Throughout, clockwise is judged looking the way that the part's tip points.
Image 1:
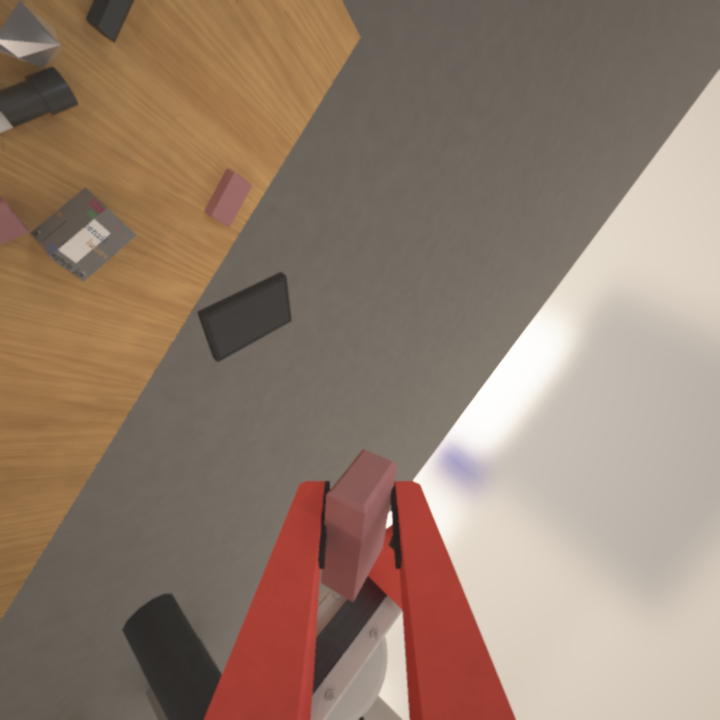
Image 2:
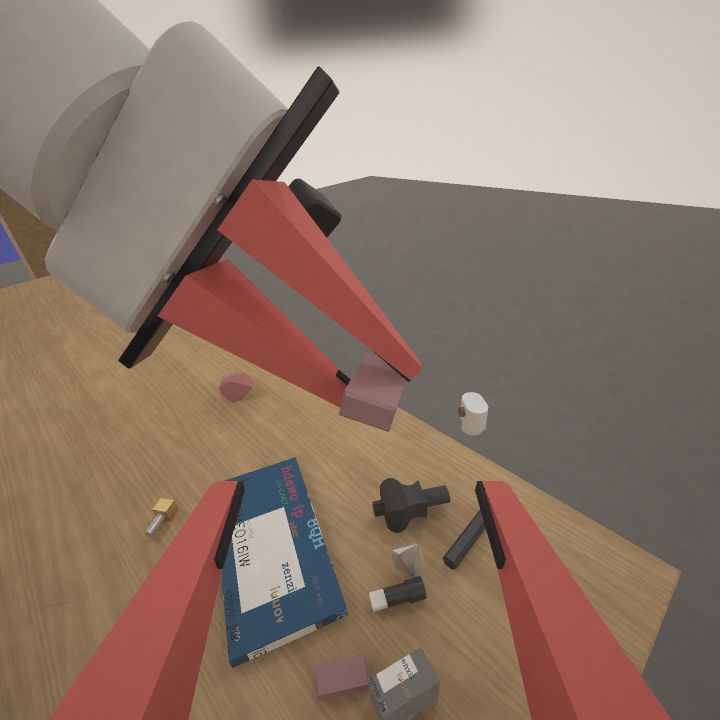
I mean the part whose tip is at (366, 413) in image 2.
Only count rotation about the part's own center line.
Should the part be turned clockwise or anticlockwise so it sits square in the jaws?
Anticlockwise

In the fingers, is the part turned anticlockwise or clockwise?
Clockwise
